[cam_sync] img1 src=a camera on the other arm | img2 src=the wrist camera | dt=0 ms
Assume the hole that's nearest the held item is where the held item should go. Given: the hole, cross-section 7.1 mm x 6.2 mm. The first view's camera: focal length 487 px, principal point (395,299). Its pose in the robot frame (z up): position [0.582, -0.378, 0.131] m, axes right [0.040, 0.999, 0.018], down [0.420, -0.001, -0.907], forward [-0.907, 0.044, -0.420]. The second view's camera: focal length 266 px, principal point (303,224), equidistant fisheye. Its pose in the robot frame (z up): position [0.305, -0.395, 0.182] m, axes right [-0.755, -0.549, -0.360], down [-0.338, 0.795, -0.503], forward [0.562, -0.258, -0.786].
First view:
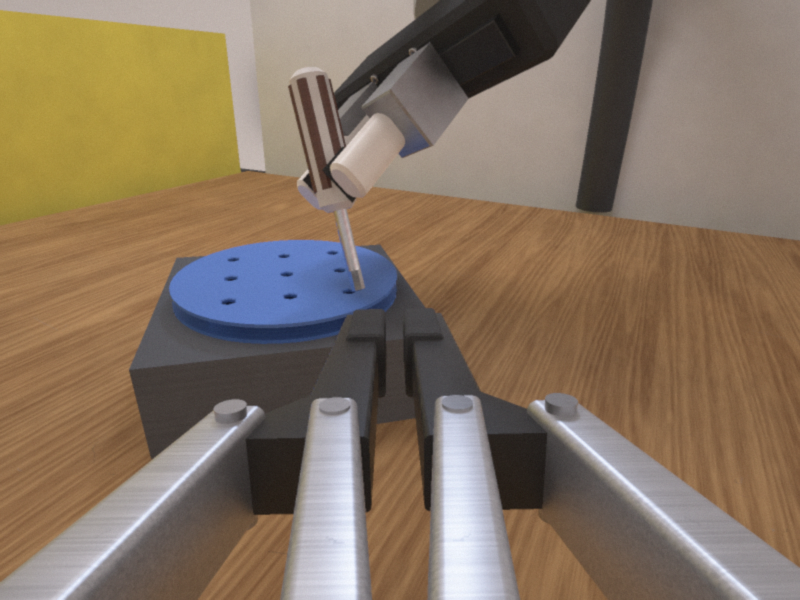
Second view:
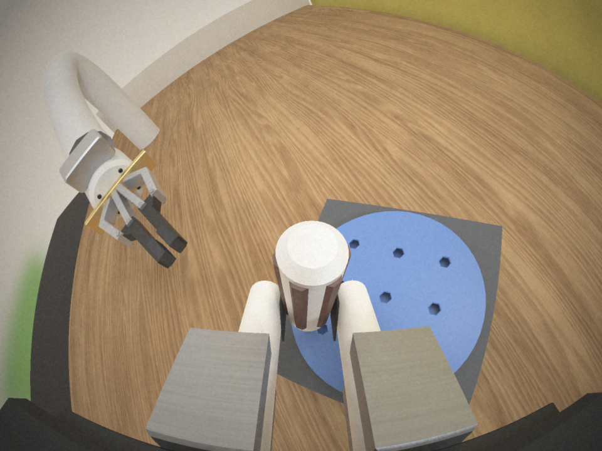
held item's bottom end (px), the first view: (358,290)
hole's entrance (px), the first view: (348,290)
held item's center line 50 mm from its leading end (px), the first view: (334,187)
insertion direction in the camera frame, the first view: [-0.02, 0.91, 0.42]
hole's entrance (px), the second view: (322,328)
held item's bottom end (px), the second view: (307,329)
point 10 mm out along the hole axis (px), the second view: (316,326)
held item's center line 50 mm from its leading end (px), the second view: (308,306)
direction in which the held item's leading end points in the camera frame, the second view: [0.00, 0.55, 0.83]
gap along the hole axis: 3.2 mm
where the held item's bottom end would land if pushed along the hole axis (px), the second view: (308,330)
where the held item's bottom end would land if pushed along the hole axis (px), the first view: (358,296)

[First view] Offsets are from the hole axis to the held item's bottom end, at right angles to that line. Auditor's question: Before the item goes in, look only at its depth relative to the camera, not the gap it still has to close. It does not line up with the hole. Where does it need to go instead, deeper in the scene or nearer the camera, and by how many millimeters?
Deeper in the scene, 6.6 mm

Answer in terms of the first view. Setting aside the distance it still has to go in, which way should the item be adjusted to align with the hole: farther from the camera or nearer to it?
Farther

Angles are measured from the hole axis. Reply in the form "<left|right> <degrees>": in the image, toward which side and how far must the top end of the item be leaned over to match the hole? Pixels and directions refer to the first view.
right 12

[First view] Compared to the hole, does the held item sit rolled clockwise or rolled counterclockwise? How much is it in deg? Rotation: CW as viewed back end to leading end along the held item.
counterclockwise, 24°

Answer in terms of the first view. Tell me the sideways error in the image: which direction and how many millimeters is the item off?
Right, 4.8 mm

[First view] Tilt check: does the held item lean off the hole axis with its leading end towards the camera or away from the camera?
towards
